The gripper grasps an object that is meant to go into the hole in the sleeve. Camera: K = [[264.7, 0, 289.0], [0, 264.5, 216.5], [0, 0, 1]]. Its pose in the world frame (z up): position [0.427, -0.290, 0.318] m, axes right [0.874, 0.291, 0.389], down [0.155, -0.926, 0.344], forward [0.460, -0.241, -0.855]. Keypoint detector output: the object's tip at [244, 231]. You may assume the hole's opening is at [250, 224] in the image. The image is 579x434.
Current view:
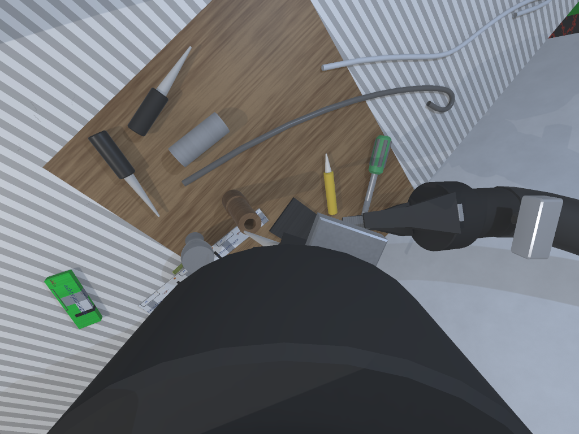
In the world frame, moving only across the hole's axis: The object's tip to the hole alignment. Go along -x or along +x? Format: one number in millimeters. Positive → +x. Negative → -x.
12.2
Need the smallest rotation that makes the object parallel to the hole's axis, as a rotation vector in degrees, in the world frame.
[9, -16, 0]
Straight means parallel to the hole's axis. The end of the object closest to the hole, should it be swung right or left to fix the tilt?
It should be swung right.
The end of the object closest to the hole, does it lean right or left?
It leans left.
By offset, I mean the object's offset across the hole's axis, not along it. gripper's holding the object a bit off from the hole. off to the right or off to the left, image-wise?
to the left
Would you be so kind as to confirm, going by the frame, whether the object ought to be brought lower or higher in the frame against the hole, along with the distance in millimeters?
Lower, 5.2 mm
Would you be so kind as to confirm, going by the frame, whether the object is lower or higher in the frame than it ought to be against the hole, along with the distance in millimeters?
Higher, 5.2 mm
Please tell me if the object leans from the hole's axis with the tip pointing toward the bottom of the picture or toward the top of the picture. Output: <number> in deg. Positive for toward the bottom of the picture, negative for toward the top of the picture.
3
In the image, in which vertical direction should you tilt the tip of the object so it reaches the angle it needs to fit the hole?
Up
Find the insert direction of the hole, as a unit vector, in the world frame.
[0.00, 0.00, -1.00]
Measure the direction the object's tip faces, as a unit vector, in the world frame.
[-0.28, -0.15, -0.95]
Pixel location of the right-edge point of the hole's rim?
[255, 223]
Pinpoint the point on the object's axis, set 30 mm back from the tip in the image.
[266, 242]
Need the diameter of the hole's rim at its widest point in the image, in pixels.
12 px
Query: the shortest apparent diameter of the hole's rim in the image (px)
11 px
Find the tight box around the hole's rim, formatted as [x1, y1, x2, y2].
[244, 218, 255, 229]
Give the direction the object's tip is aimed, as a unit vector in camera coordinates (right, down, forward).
[-0.65, -0.23, 0.72]
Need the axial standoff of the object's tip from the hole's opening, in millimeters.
25.1 mm
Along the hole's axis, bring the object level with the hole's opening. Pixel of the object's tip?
[237, 220]
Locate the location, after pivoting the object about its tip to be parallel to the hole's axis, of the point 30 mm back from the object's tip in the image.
[254, 248]
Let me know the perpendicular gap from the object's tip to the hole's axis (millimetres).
12.3 mm
